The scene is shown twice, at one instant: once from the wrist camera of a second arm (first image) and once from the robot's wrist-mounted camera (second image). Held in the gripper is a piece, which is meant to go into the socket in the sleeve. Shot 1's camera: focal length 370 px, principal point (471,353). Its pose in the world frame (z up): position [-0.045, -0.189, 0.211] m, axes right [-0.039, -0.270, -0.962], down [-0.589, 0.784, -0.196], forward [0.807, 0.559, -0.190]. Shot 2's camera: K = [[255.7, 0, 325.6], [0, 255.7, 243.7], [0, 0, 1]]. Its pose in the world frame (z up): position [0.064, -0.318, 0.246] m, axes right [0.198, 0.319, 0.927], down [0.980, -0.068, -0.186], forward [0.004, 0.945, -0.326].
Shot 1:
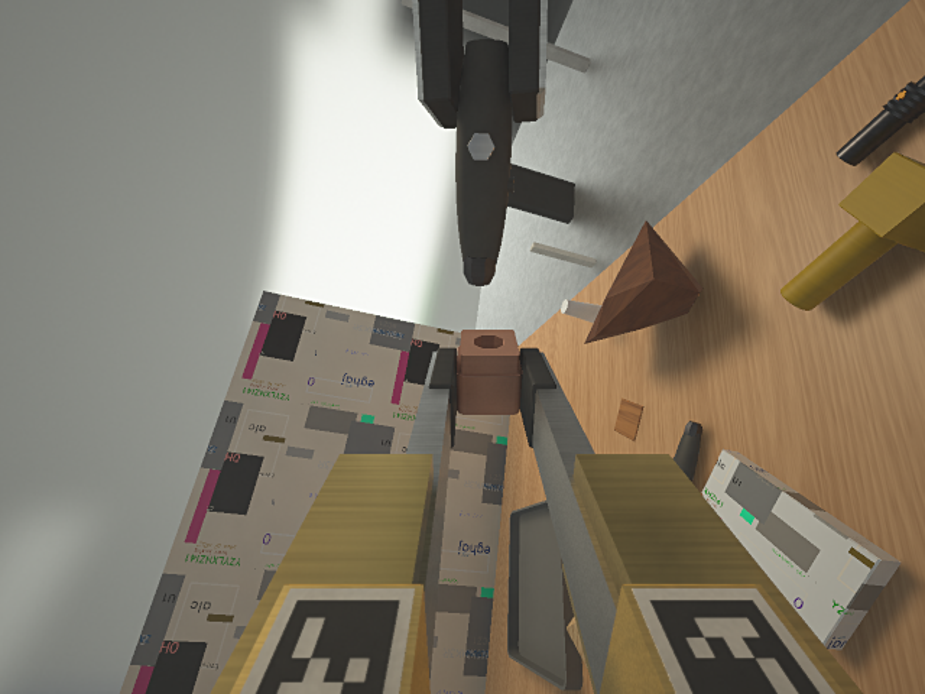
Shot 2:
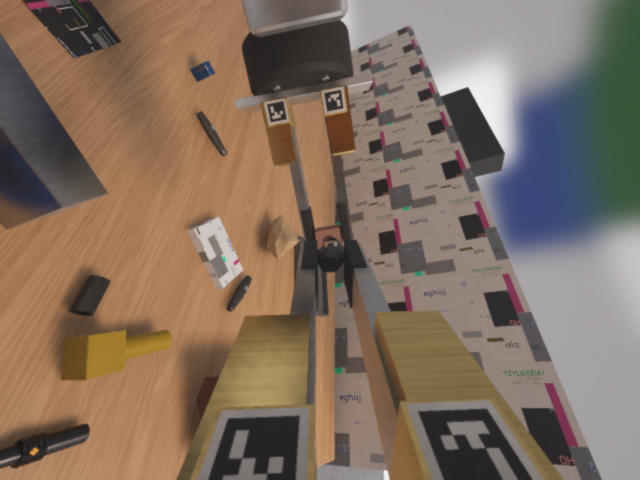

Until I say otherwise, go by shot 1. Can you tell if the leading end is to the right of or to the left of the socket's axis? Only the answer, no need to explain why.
left

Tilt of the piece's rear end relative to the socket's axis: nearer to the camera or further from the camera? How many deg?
further, 1.8°

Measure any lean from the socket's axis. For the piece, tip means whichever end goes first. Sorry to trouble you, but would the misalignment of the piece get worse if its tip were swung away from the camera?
No
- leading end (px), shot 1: (479,282)
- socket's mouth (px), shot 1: (488,341)
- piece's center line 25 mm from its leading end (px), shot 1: (481,200)
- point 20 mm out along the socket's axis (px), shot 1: (490,288)
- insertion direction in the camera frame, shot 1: [0.00, 0.87, 0.49]
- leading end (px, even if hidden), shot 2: (333,244)
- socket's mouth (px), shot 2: (329,241)
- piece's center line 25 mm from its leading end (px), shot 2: (332,250)
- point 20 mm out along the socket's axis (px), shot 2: (328,245)
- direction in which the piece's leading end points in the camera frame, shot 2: [0.05, -0.17, 0.98]
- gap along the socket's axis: 22.0 mm
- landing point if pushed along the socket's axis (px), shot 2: (333,240)
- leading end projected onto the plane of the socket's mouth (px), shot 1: (478,342)
